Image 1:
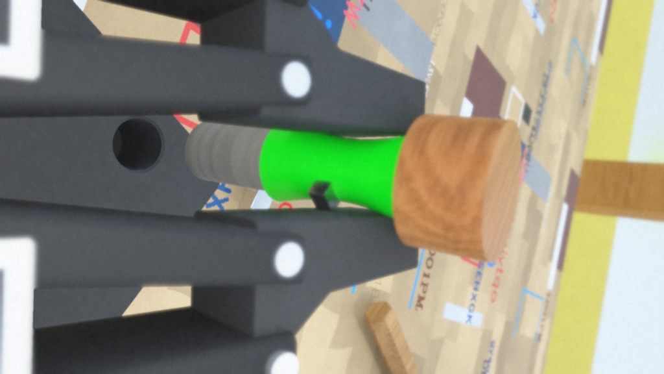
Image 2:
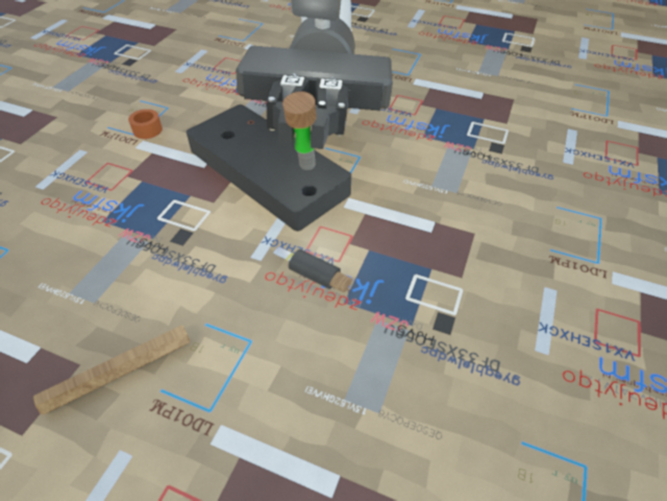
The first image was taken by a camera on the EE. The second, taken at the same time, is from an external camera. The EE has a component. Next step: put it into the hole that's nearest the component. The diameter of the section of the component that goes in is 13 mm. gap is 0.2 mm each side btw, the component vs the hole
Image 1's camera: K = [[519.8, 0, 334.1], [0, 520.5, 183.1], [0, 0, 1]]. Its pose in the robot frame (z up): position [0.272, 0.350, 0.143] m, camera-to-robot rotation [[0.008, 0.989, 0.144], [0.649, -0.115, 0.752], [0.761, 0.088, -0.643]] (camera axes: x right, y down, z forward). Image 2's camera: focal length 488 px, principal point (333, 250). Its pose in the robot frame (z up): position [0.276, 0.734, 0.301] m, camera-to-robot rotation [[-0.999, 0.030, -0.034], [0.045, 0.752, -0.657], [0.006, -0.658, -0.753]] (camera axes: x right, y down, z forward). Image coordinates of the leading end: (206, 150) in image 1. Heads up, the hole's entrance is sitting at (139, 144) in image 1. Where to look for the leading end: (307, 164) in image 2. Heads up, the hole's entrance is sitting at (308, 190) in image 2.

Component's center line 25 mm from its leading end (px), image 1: (299, 163)
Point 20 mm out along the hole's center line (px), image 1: (184, 148)
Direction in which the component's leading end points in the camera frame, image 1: [-0.85, -0.13, 0.51]
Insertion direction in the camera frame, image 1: [-0.76, -0.09, 0.64]
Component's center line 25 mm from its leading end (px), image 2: (304, 142)
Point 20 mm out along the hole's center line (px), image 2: (308, 172)
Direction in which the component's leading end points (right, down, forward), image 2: [0.05, 0.53, 0.85]
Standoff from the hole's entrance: 28.4 mm
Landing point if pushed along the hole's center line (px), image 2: (308, 190)
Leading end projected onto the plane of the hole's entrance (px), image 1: (139, 145)

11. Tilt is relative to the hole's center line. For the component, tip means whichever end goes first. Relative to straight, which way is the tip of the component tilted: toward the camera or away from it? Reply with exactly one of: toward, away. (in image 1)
toward

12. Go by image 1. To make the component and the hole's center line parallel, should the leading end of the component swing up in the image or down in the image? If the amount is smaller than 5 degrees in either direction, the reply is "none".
none

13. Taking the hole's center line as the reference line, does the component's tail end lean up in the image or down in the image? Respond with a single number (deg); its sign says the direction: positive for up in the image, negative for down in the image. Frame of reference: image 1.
-2.6
